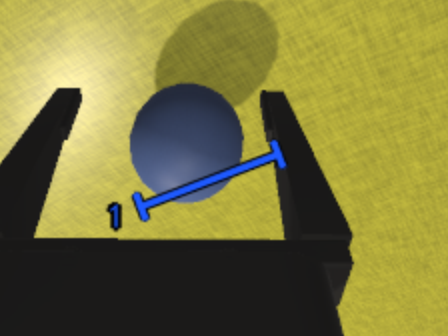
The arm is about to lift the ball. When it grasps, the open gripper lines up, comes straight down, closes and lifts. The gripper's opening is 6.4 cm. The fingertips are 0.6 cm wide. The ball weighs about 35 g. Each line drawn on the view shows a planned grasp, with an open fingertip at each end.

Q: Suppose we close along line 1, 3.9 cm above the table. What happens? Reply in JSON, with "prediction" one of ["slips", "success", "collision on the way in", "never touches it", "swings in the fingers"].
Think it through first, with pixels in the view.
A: Open fingertips: [140, 206] and [278, 154]
Way in: clear.
The fingers overlap it by 0.8 cm from their tips.
They meet a corner or a slope.
That's too steep for friction to hold.
Answer: {"prediction": "slips"}
